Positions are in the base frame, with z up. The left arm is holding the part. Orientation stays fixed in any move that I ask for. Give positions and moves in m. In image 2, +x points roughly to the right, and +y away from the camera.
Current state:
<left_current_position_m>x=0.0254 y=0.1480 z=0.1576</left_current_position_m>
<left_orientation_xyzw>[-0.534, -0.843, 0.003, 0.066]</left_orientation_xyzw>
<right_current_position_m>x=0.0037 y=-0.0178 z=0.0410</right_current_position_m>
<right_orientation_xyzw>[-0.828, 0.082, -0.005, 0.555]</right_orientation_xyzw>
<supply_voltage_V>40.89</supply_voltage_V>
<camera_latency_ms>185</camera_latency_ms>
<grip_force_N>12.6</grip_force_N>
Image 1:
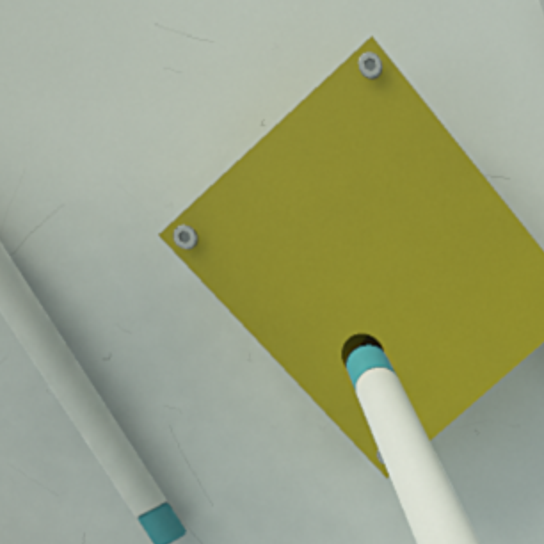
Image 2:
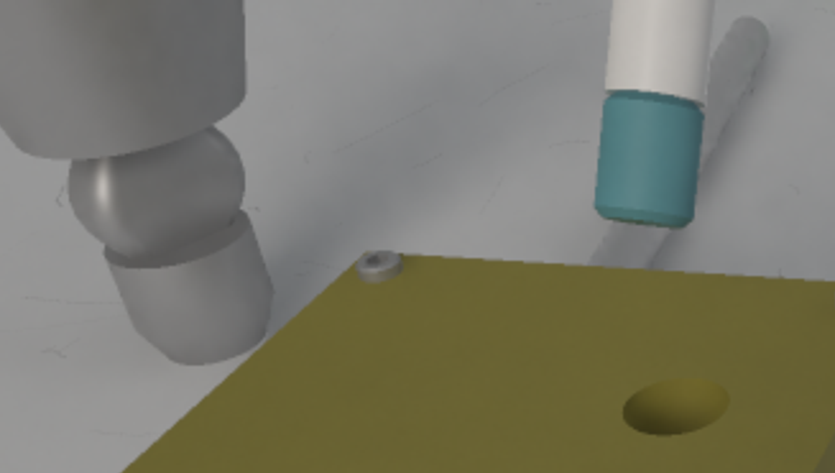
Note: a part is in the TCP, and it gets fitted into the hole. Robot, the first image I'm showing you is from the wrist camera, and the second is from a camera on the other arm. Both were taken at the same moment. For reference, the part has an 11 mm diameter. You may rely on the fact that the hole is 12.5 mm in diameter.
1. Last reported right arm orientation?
[-0.828, 0.082, -0.005, 0.555]
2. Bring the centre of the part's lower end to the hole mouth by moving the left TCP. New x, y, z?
x=0.0257 y=0.1437 z=0.1368
